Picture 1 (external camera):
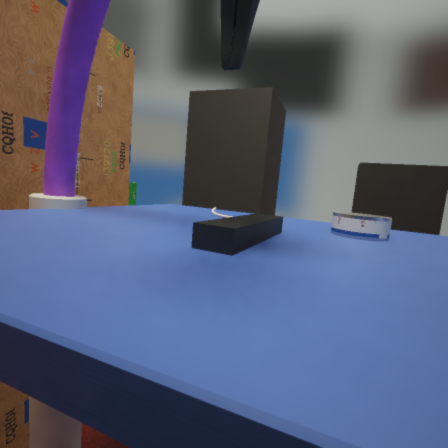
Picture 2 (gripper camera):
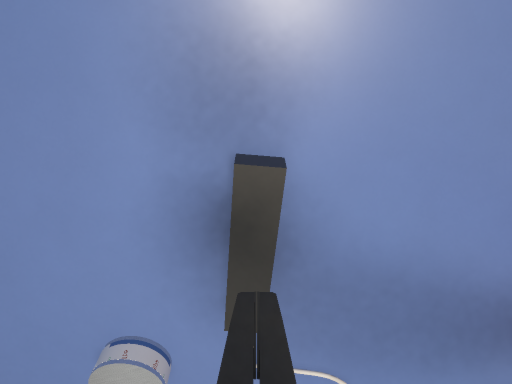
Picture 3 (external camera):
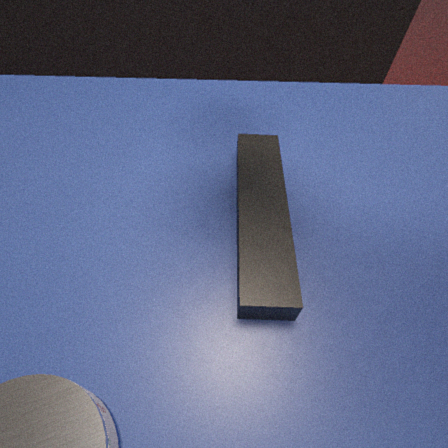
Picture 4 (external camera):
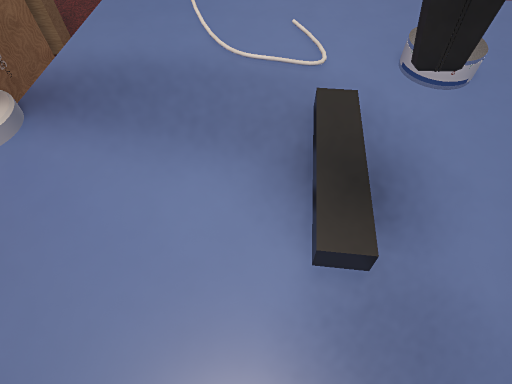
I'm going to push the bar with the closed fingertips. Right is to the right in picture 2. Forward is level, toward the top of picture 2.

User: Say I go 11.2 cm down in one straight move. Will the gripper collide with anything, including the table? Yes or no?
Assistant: No
